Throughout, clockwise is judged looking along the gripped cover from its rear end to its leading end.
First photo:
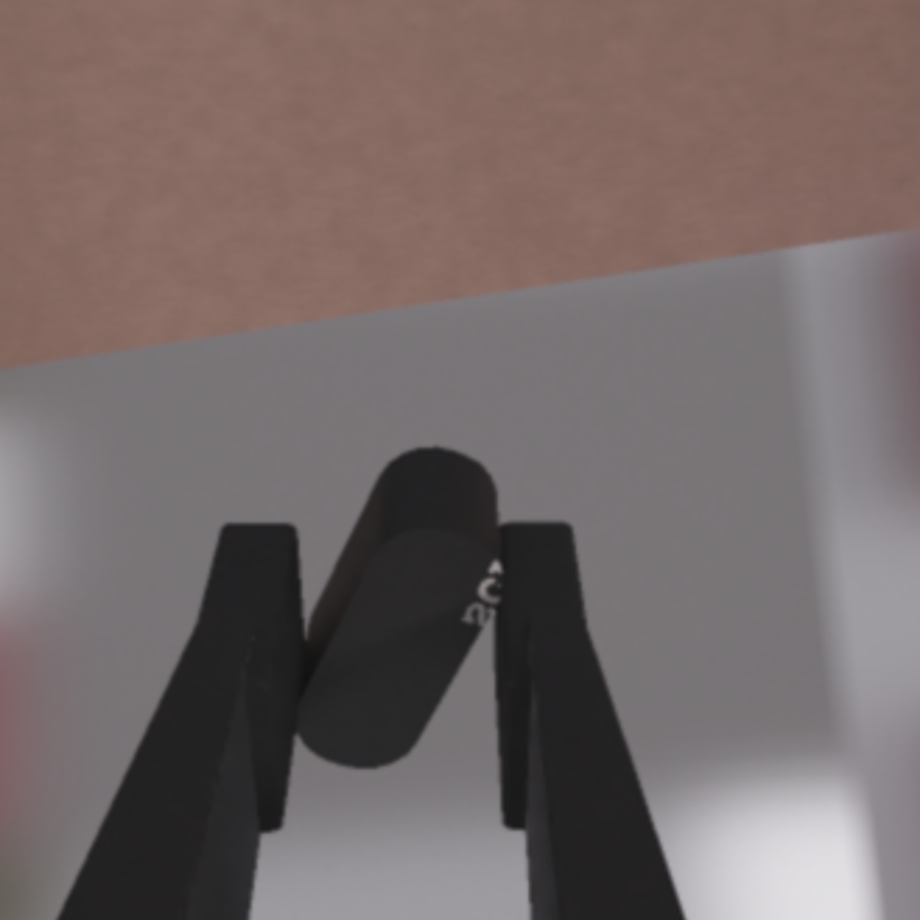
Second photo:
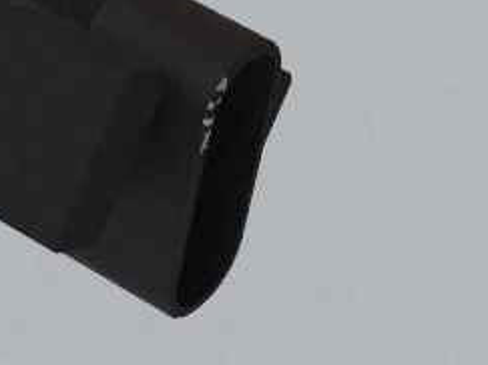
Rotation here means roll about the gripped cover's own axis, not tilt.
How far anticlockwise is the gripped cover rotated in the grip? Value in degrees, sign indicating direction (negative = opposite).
-24
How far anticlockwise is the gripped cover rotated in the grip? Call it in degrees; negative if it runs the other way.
-24
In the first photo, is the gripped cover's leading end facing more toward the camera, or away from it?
Away
